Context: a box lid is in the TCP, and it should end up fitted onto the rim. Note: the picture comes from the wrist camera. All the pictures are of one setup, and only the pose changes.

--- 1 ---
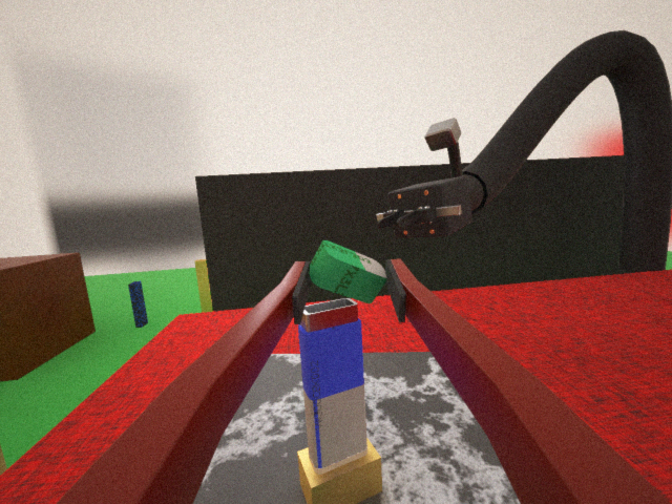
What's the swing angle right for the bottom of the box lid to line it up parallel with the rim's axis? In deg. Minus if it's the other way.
31.0
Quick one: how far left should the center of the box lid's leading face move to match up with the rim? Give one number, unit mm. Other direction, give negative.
6.3
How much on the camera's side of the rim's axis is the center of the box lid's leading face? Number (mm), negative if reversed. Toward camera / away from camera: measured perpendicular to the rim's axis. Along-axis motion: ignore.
1.0
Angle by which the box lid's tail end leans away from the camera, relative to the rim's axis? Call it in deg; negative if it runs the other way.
-12.2
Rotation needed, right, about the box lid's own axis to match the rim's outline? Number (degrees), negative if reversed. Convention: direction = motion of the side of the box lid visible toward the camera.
6.7

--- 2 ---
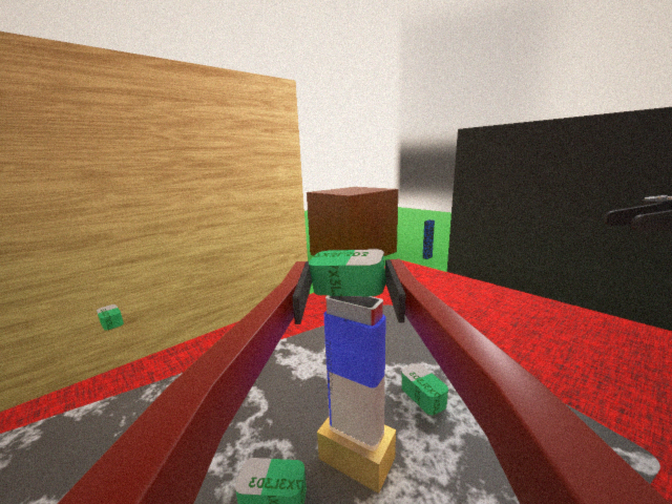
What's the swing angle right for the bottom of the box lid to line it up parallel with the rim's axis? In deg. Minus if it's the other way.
-5.6
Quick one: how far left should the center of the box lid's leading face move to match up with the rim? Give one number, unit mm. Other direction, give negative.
-1.8
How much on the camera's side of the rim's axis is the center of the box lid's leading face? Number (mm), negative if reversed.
1.9
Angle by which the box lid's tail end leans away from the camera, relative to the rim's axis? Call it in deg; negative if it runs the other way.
-3.3
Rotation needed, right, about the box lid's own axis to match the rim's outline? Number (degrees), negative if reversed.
-14.6

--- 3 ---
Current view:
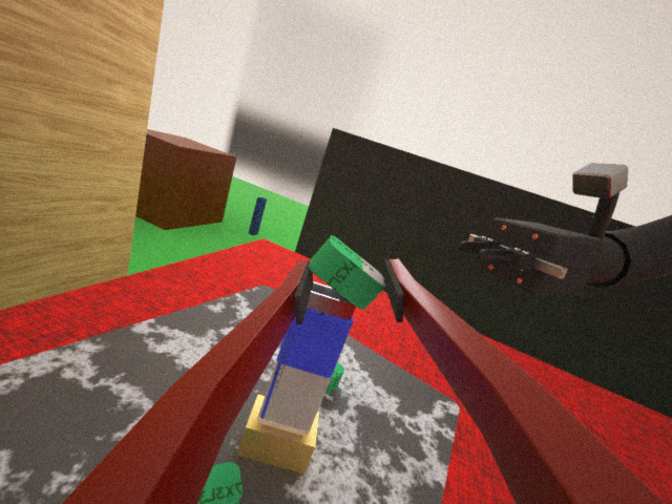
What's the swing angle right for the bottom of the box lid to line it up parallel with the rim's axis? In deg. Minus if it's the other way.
20.9
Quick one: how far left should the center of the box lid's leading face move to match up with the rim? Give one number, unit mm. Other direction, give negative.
1.7
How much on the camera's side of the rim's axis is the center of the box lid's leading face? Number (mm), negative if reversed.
2.2
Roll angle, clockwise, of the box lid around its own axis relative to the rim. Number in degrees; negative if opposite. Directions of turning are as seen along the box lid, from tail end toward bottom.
-0.2

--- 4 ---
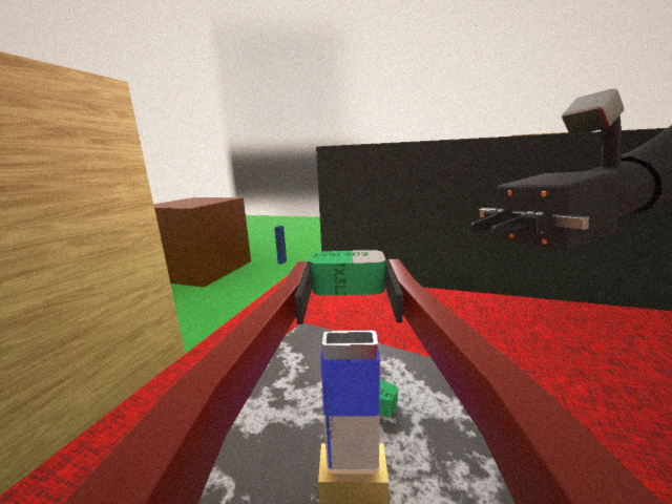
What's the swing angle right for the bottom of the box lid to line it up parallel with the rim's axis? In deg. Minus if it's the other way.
0.0
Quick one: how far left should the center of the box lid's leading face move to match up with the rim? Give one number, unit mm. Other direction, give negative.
0.0
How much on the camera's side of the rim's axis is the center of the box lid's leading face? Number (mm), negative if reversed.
0.0
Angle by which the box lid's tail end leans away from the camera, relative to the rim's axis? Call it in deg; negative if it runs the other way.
0.0
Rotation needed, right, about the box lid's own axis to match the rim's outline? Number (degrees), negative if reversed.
0.0

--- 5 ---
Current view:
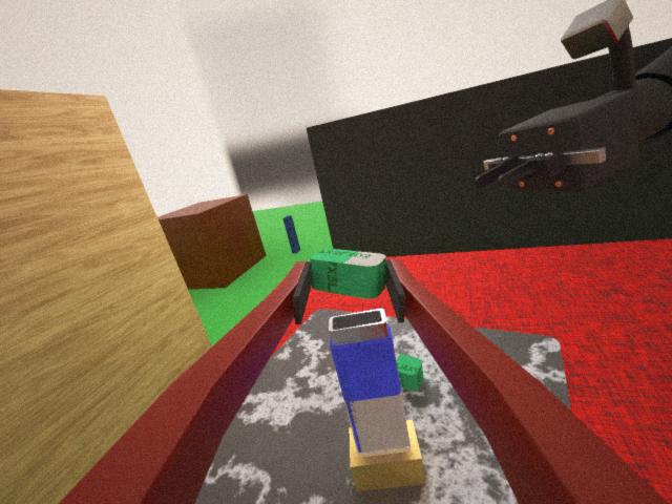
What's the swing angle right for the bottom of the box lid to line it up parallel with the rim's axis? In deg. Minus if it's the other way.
9.9
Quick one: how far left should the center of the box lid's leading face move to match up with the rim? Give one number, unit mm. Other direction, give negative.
-0.7
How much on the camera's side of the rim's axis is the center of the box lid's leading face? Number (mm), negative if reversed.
-6.2
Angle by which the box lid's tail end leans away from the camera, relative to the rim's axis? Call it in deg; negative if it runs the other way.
3.0
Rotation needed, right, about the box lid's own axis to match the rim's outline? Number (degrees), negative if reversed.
24.0

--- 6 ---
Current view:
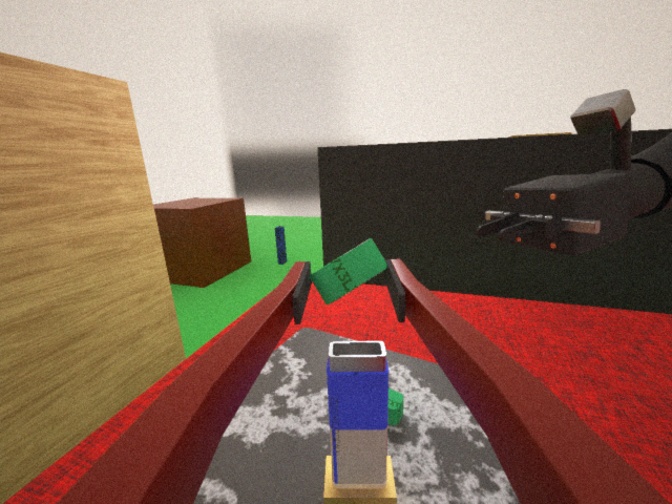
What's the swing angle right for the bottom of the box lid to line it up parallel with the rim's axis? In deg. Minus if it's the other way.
-30.4
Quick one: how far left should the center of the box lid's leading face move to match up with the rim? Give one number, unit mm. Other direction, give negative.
0.2
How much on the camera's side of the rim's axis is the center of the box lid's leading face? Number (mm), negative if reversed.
-4.9
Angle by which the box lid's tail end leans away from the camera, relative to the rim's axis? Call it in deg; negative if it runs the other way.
15.7
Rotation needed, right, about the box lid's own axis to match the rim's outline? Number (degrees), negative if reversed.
-11.9

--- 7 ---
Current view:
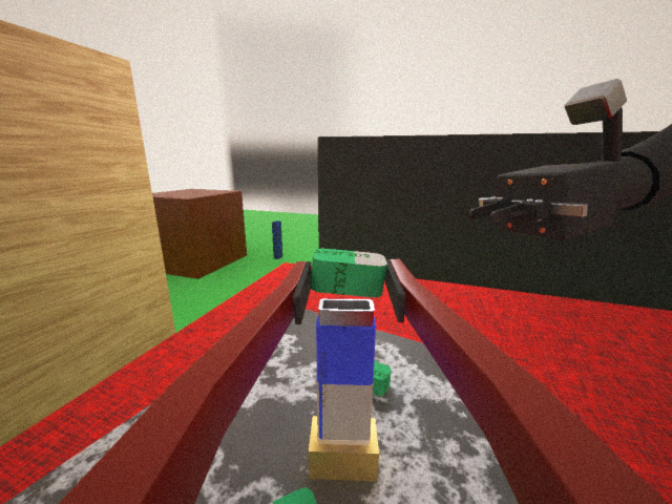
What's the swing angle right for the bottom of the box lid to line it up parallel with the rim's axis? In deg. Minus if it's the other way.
4.6
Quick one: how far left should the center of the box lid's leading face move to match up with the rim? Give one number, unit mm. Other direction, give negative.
-0.1
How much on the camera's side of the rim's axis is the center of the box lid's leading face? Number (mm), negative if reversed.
3.9
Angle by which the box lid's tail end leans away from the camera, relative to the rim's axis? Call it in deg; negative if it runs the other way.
0.0
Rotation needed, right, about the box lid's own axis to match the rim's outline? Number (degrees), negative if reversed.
0.0

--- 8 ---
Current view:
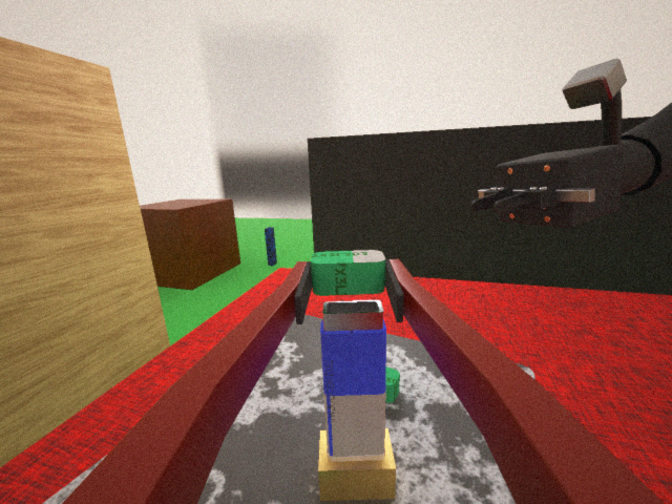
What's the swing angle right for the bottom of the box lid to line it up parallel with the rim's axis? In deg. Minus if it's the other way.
0.0
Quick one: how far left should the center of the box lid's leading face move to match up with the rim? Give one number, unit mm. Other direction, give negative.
-1.7
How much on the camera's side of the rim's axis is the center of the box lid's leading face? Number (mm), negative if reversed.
-8.8
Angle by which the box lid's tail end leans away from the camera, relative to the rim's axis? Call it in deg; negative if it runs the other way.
0.0
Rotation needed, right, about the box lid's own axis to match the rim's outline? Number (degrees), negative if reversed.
-0.2
